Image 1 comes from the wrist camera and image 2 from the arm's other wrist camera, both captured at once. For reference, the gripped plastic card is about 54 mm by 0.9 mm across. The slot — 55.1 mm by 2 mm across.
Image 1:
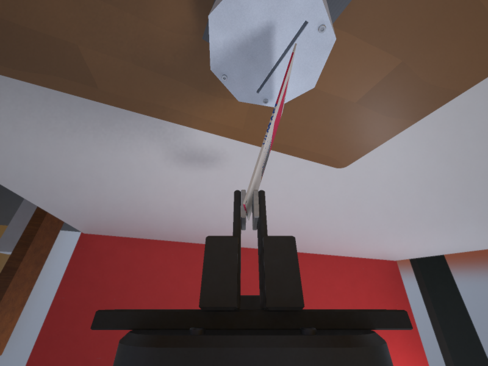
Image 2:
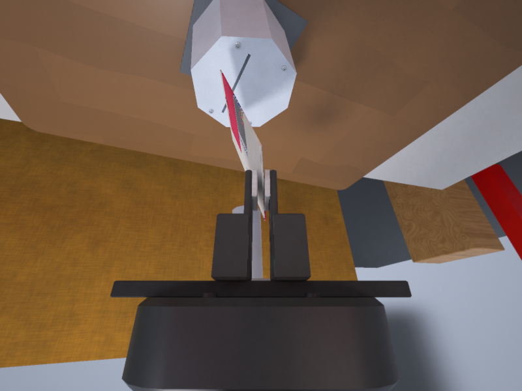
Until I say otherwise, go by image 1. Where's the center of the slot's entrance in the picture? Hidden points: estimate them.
[278, 62]

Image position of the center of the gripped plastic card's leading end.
[287, 84]

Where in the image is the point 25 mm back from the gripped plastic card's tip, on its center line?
[277, 117]

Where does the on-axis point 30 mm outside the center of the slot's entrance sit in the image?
[277, 89]

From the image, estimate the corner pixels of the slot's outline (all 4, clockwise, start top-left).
[305, 21], [307, 23], [258, 93], [256, 91]

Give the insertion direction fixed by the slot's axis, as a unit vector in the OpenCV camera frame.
[0.11, -0.85, 0.51]

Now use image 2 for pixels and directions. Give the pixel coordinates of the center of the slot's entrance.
[234, 87]

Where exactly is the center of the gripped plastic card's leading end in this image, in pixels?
[227, 109]

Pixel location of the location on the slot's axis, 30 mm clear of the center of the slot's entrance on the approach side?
[236, 114]

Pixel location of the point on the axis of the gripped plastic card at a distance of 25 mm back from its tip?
[235, 126]

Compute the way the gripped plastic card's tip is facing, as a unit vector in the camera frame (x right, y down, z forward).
[-0.31, -0.72, 0.62]

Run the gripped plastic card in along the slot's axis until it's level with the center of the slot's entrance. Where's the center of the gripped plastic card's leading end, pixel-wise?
[226, 87]

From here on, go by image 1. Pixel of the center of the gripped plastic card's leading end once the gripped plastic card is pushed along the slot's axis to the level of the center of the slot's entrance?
[287, 63]

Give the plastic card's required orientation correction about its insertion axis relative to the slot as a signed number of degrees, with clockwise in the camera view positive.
29°

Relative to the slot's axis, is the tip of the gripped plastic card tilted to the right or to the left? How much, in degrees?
13° right

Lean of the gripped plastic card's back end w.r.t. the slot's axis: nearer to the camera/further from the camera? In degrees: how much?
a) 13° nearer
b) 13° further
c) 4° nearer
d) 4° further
b

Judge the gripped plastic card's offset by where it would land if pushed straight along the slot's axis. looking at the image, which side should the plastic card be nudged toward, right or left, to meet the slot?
left

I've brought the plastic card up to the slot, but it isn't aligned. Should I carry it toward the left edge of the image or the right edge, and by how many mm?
The left edge, 6 mm

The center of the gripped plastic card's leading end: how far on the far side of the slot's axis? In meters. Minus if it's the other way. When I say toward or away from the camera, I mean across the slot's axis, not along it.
+0.001
